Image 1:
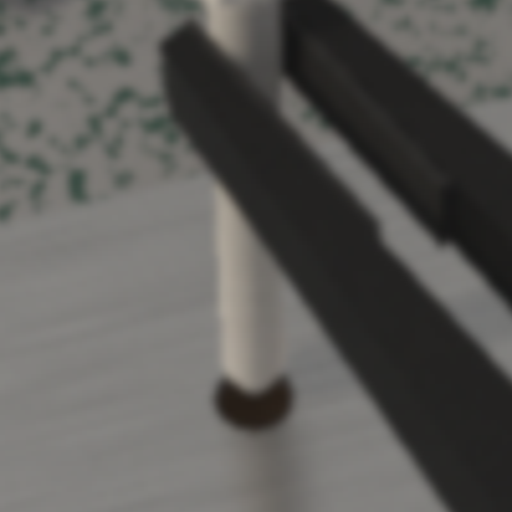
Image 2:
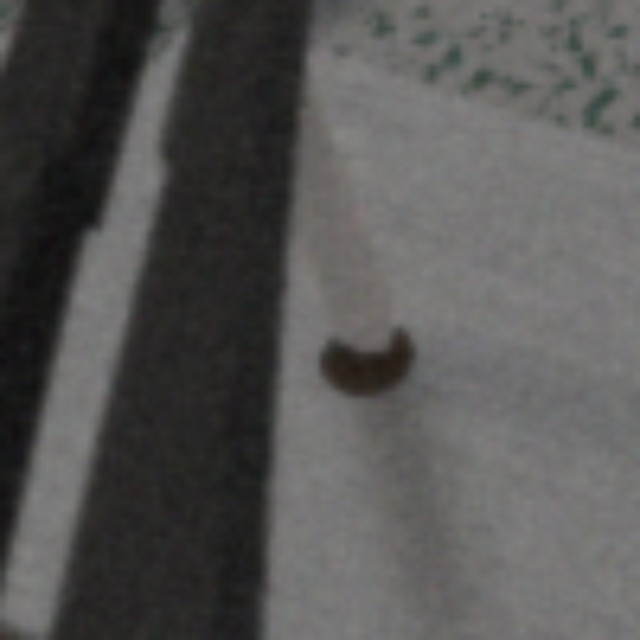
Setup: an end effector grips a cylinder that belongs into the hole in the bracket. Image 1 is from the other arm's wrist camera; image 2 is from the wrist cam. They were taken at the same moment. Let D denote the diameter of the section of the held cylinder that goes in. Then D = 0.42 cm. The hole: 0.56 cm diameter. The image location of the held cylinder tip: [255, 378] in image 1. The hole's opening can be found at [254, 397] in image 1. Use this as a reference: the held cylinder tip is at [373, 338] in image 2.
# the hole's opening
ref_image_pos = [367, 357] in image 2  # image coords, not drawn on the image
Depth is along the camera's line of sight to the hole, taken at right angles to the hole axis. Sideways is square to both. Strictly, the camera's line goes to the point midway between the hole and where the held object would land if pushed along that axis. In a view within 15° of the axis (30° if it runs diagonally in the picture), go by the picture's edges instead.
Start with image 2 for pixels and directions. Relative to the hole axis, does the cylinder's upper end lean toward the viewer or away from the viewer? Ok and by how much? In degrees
5° toward

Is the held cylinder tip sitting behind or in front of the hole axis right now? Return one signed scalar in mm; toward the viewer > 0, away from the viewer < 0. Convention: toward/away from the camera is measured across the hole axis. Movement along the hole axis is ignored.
-0.3

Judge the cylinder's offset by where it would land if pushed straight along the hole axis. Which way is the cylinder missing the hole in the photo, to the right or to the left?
It's missing it to the right.

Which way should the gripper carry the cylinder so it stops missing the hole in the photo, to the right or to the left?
It should carry it to the left.
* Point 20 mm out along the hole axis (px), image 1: [236, 219]
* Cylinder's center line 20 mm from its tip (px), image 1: [250, 219]
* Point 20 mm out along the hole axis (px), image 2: [295, 130]
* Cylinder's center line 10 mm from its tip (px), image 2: [333, 241]
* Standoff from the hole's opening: 1.2 mm
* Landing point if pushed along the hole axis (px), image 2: [377, 351]
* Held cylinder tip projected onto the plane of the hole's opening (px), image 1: [256, 389]

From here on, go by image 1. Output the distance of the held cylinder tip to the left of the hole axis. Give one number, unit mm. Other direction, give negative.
-0.2

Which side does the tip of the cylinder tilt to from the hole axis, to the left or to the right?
Left

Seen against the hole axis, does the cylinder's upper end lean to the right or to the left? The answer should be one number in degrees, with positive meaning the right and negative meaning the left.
2
